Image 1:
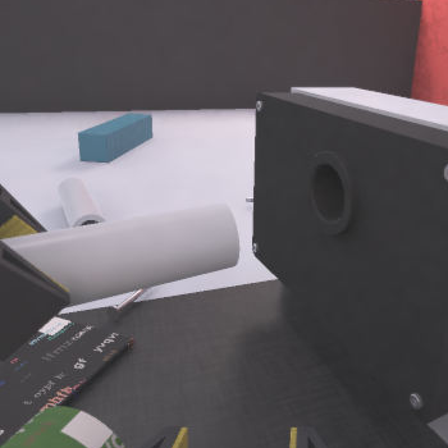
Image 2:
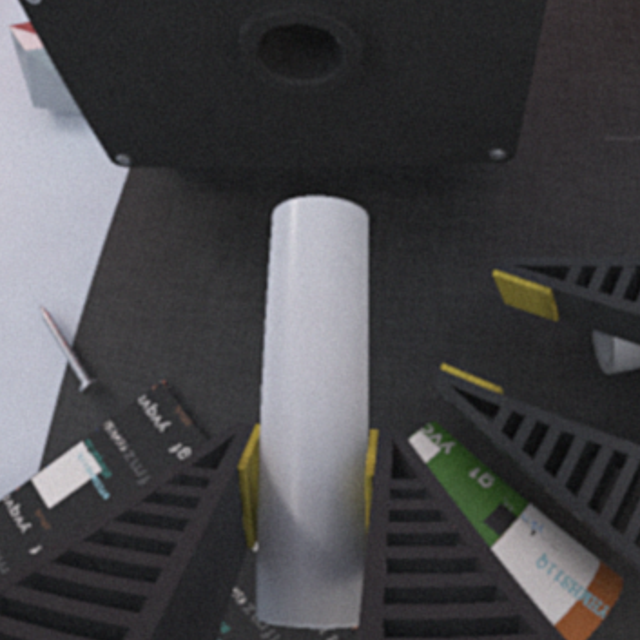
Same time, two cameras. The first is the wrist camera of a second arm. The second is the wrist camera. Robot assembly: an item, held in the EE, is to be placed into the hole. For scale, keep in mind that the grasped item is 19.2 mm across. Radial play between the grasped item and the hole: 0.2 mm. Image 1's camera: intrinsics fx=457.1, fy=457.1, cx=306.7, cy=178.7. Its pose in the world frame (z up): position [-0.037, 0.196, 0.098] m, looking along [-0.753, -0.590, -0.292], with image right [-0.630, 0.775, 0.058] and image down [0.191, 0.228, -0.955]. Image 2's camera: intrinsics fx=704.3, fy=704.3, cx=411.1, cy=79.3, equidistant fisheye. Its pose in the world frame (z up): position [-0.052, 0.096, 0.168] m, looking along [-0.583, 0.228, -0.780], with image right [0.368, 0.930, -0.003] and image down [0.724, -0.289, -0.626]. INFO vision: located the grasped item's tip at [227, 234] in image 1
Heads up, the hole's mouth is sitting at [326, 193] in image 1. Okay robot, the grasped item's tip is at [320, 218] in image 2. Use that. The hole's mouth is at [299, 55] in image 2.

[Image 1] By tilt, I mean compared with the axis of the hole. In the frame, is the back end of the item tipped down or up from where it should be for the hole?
down
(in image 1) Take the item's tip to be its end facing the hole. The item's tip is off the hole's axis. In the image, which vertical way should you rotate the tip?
Down
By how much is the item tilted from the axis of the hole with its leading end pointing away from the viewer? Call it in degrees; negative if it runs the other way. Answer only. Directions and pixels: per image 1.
-1
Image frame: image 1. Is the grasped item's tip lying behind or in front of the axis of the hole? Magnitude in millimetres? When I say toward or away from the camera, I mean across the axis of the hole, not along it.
3 mm in front
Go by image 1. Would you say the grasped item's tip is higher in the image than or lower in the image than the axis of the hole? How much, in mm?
8 mm lower
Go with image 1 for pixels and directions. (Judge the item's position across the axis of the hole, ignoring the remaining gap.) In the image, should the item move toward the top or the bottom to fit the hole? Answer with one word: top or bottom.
top
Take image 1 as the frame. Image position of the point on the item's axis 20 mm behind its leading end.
[157, 248]
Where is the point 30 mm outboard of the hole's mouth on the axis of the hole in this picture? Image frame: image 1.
[245, 205]
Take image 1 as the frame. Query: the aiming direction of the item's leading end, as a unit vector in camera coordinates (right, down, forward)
[0.86, -0.14, 0.49]
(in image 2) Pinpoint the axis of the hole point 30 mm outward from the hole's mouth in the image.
[289, 168]
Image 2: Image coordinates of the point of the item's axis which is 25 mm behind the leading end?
[316, 337]
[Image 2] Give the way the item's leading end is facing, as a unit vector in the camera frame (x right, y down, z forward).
[-0.02, -0.80, 0.60]
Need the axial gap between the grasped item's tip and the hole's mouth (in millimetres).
38
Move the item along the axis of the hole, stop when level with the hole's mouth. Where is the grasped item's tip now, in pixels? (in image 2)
[328, 71]
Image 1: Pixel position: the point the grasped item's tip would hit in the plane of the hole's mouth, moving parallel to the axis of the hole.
[334, 215]
